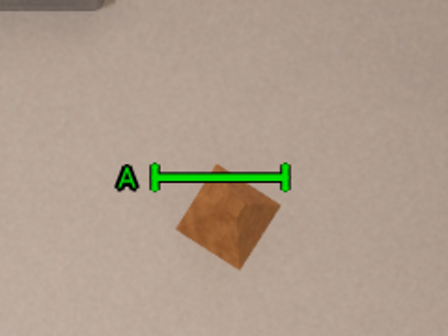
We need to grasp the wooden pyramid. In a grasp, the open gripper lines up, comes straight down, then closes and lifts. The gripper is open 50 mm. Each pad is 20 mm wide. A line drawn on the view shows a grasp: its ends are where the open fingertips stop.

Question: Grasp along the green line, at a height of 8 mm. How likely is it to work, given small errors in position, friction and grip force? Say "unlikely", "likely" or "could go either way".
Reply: unlikely
